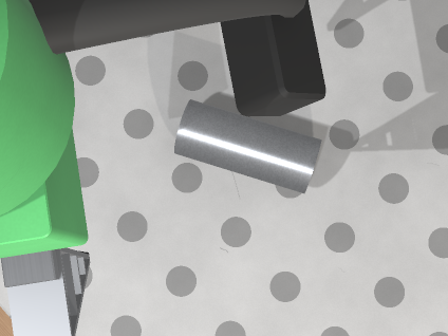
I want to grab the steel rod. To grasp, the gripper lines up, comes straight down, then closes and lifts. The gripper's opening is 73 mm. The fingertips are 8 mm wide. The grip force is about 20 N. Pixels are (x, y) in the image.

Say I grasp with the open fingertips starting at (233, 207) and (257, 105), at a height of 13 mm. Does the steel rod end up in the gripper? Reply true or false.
true
